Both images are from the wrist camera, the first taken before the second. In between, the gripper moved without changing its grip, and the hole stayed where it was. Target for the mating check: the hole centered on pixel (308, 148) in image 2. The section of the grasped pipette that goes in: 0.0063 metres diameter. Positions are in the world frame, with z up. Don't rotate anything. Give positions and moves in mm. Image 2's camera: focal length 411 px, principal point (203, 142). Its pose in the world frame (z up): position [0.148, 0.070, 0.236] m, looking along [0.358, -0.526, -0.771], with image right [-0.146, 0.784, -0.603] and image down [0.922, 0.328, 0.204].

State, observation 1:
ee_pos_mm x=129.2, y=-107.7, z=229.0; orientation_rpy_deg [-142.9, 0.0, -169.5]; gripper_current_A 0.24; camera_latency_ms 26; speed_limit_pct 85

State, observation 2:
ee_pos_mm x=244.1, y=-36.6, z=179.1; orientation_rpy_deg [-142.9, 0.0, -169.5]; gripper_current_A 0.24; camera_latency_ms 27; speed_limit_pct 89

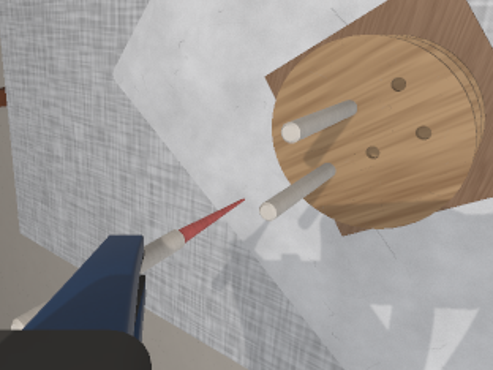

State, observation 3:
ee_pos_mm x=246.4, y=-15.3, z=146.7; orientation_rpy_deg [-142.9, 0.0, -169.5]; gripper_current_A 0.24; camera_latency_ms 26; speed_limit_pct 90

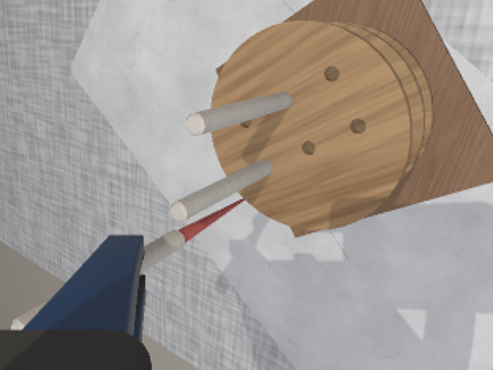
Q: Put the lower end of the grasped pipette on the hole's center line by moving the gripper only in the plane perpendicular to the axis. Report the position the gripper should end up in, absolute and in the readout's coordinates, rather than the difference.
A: x=212.8, y=6.6, z=146.7
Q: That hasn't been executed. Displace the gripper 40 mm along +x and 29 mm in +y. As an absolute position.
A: x=286.4, y=13.7, z=146.7
